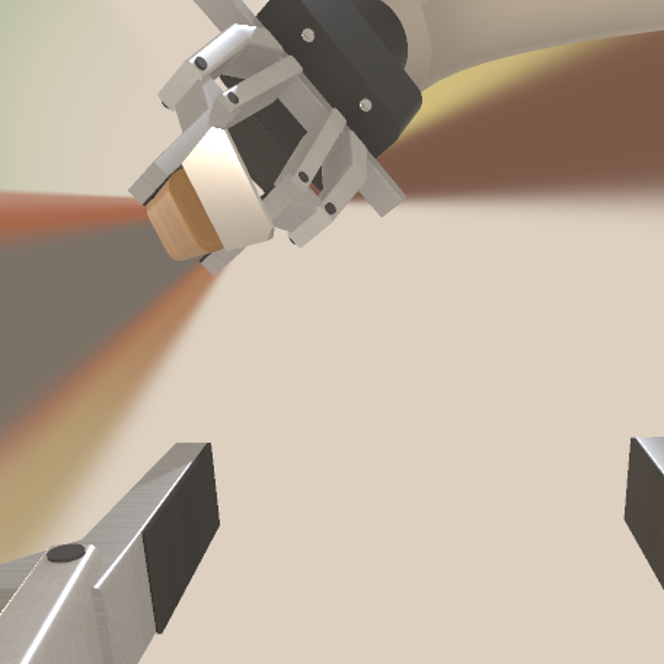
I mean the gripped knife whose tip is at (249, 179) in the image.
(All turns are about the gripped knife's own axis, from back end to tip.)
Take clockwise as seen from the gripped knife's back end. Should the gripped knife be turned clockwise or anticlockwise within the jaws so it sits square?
Clockwise
